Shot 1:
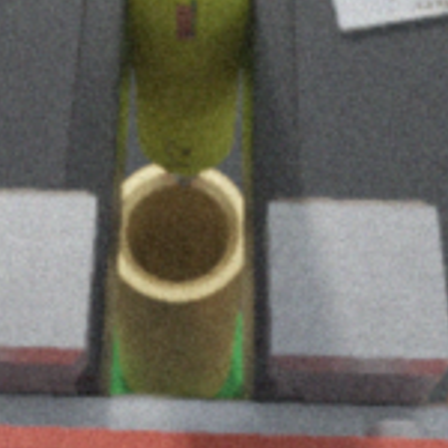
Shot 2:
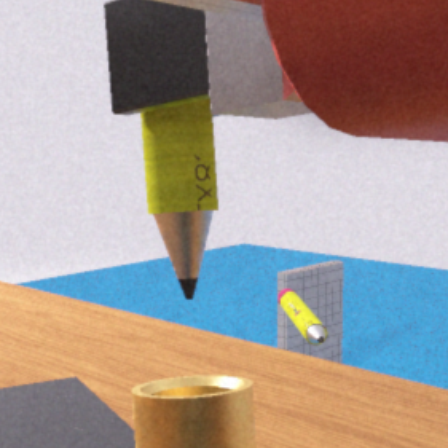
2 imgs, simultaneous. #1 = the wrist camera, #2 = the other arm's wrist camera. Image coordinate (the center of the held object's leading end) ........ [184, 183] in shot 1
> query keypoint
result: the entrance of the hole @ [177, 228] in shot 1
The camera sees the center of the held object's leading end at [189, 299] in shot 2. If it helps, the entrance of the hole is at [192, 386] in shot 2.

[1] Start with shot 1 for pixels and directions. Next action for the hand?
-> It's lined up and straight, so push it straight in.
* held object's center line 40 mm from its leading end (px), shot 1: [187, 34]
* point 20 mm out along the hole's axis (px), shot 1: [178, 172]
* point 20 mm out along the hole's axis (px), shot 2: [185, 281]
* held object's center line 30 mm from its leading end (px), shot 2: [178, 136]
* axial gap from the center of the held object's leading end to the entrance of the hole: 16.5 mm
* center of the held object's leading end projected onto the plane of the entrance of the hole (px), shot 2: [195, 385]
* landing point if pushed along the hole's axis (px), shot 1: [183, 228]
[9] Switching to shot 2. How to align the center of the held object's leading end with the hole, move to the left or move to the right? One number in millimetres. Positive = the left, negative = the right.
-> 0.6
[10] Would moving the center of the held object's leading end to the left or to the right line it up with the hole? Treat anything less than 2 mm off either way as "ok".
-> ok
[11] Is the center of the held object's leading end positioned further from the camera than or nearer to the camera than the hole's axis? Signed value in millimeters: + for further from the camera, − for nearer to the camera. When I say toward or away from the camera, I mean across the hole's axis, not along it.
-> 0.7
